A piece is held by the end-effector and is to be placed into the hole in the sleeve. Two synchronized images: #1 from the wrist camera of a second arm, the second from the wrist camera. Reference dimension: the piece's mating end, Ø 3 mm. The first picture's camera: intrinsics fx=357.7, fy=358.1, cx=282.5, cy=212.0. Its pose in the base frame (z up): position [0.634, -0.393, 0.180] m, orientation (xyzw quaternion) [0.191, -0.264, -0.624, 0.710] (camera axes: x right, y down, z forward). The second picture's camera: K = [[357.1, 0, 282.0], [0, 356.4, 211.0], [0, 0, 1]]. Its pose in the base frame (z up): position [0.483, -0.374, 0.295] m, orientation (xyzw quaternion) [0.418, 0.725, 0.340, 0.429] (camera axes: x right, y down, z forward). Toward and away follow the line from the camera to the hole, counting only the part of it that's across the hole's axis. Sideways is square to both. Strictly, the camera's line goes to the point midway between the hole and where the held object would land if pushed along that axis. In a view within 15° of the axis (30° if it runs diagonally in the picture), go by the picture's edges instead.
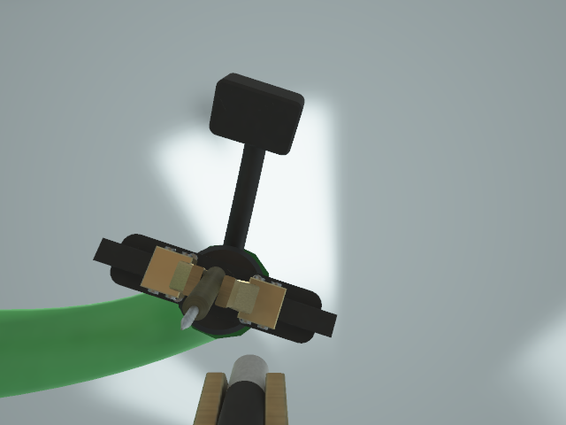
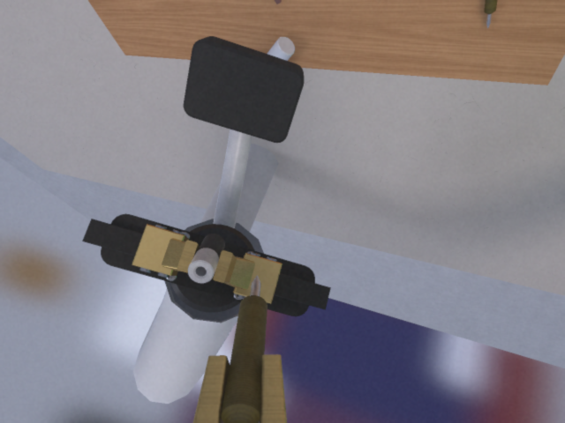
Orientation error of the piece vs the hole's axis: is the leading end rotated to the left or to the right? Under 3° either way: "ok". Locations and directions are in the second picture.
ok
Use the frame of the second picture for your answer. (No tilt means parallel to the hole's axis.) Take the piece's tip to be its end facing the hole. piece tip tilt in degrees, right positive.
-2
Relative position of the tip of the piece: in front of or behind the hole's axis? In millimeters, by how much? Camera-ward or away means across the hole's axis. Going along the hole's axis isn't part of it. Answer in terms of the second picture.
8 mm in front
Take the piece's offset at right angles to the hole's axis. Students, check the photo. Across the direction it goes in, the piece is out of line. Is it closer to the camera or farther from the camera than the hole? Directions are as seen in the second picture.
Closer
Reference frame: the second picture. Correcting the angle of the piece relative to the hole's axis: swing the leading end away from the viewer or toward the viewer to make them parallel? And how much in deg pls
5° away
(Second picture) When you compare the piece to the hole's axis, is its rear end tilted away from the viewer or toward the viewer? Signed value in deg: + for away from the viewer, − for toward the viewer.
5
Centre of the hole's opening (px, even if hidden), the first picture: [250, 369]
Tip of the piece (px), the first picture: [181, 329]
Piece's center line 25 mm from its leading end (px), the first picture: [202, 297]
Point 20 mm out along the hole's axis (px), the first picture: [258, 328]
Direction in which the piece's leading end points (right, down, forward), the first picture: [0.01, 0.10, -0.99]
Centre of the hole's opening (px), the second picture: [200, 272]
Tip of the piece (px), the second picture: [257, 276]
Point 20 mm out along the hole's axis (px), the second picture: [184, 305]
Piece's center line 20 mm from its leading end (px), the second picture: [252, 317]
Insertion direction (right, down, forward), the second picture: [0.01, -0.33, 0.95]
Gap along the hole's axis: 6 mm
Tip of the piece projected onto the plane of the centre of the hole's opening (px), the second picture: [258, 268]
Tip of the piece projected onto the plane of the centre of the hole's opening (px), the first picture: [174, 340]
